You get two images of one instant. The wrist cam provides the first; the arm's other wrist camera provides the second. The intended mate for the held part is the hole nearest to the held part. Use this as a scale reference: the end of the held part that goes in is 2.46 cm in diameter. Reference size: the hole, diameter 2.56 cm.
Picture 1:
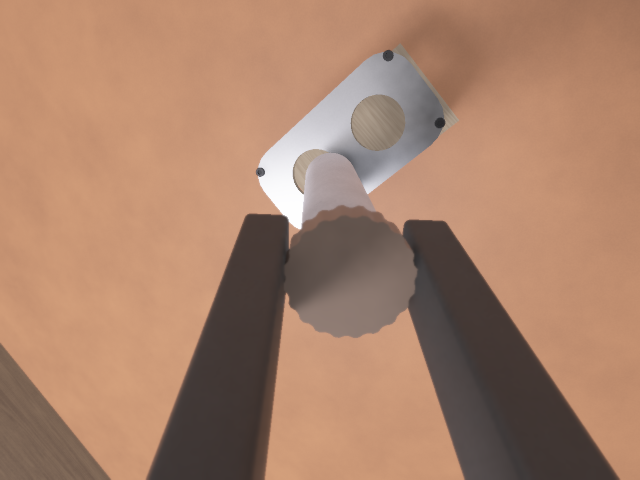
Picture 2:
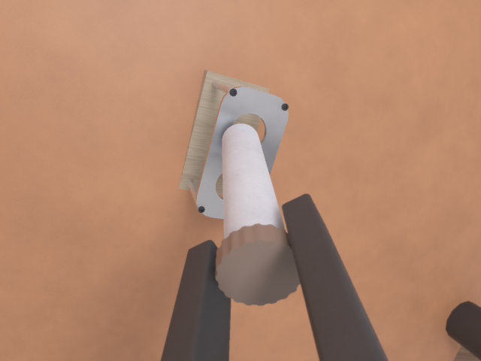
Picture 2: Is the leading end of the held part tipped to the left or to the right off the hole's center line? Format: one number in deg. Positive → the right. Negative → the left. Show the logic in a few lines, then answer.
Leading end at (240, 140)
50 mm back along its center line: (245, 176)
If it were straight, that would be at (267, 165)
The difference has a component of 20.8 px to the left
At about 1.8 px/mm, that's 20.8 / 1.8 = 11.6 mm
Its tail end leans asin(11.6 / 50) = 13° that way, so its leading end points to the right
Answer: 13
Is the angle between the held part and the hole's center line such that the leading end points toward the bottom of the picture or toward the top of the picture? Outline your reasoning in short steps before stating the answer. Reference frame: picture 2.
Leading end at (240, 140)
50 mm back along its center line: (245, 176)
If it were straight, that would be at (267, 165)
The difference has a component of 10.5 px toward the bottom of the picture
At about 1.77 px/mm, that's 10.5 / 1.77 = 5.9 mm
Its tail end leans asin(5.9 / 50) = 7° that way, so its leading end points toward the top of the picture
Answer: Up
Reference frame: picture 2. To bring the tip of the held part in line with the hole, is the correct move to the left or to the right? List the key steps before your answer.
Leading end at (240, 140), hole at (248, 132)
Gap along the axis ≈ 4.1 mm
Pushed straight in, it lands at (238, 139)
Its miss has a component of 10.1 px to the left
Scale that way ≈ 1.42 px/mm
Offset = 10.1 / 1.42 = 7.1 mm
Answer: Right
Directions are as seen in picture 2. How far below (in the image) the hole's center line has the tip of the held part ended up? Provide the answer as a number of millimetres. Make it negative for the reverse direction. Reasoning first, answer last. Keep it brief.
Leading end at (240, 140), hole at (248, 132)
Gap along the axis ≈ 4.1 mm
Pushed straight in, it lands at (238, 139)
Its miss has a component of 5.8 px toward the bottom of the picture
Scale that way ≈ 1.44 px/mm
Offset = 5.8 / 1.44 = 4.0 mm
Answer: 4.0
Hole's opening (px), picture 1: (316, 174)
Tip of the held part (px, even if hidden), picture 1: (330, 177)
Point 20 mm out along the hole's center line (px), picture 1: (305, 181)
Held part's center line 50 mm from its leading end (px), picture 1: (335, 203)
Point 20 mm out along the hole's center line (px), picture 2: (258, 140)
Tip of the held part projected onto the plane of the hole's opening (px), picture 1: (332, 176)
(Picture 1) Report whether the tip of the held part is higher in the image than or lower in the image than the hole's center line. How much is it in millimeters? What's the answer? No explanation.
Lower, 0.5 mm
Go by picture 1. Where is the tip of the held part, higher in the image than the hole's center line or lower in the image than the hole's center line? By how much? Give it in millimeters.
Lower, 0.5 mm
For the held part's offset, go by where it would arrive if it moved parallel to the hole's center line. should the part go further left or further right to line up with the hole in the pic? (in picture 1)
further left
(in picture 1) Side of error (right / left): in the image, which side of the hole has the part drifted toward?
Right
